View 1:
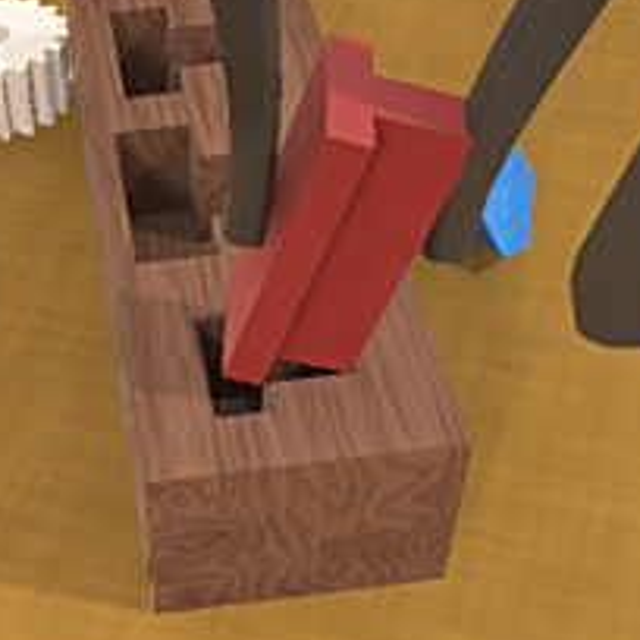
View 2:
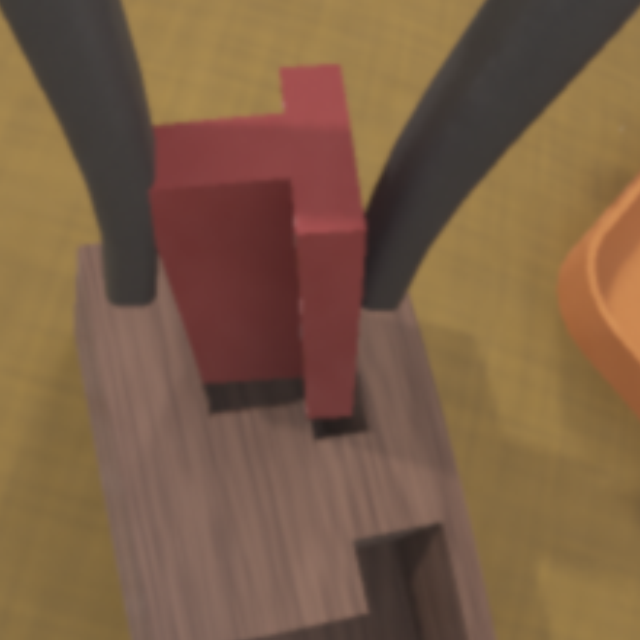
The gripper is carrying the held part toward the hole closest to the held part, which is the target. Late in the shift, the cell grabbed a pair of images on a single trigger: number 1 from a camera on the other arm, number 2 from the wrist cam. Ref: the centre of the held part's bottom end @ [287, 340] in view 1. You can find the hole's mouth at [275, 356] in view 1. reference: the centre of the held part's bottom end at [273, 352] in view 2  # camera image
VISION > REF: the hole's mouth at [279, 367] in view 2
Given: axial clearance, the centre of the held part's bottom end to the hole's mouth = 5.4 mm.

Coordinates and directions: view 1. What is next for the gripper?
Tilt the held part's tail end 17° left and 5° farther from the camera, pivoting on its tip. Twist it 11° counterclockwise, as seen from its tail end. Shift the held part 2.5 mm left. Then slide it straight in.
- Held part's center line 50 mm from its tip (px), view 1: [378, 153]
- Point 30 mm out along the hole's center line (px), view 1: [279, 241]
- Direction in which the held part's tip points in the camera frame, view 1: [-0.22, 0.50, 0.84]
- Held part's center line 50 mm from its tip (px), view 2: [252, 199]
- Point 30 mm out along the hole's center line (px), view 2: [324, 306]
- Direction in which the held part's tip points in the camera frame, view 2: [0.18, 0.30, 0.94]
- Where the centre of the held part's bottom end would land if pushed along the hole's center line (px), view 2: [267, 362]
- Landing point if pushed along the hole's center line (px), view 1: [286, 359]
